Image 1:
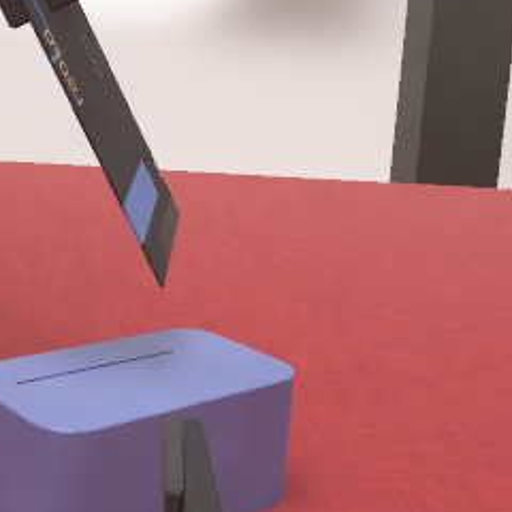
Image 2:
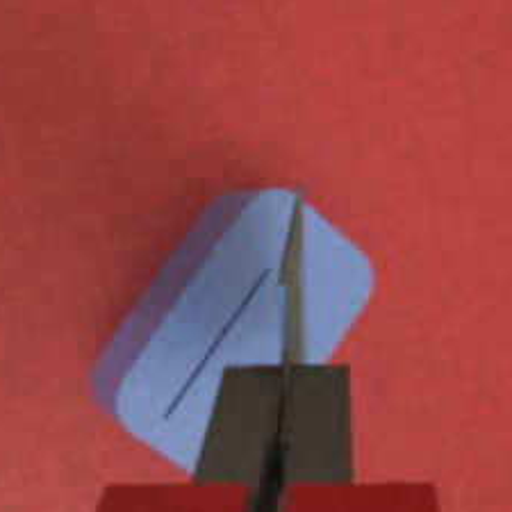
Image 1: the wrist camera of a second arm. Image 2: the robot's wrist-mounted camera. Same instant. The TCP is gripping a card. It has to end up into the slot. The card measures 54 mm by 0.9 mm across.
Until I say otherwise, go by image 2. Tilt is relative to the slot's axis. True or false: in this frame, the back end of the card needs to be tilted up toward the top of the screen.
True
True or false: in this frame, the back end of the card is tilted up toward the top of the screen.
False
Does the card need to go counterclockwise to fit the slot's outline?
No
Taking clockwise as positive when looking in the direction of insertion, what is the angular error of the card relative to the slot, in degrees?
-42°
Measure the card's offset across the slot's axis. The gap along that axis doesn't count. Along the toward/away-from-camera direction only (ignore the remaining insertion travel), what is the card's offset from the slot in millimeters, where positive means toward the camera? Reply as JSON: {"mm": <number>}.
{"mm": -8}
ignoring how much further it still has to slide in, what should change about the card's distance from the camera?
make it closer
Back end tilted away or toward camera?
toward
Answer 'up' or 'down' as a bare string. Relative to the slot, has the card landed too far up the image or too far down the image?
up
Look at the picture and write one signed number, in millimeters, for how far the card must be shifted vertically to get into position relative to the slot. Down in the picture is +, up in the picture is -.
+24 mm
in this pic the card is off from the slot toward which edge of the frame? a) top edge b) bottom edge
a
